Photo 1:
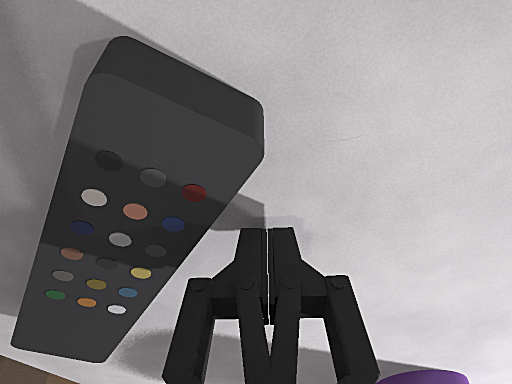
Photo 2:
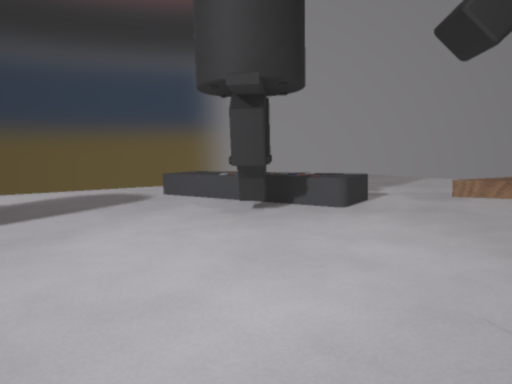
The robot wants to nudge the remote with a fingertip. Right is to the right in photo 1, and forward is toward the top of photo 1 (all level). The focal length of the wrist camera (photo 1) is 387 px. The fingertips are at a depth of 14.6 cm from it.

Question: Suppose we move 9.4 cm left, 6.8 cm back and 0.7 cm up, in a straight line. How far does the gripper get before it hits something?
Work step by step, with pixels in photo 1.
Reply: Path of the gripper's tip: (267, 240) to (73, 334)
Height above the table: 0.6 cm to 1.2 cm
After 2.1 cm, a finger hits the remote at (172, 274).
Answer: About 2.1 cm

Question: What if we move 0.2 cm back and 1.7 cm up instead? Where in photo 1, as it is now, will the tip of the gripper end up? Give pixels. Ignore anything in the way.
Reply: (268, 283)

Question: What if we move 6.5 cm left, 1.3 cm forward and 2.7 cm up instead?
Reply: (55, 287)

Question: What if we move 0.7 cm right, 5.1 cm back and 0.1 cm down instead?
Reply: (280, 303)
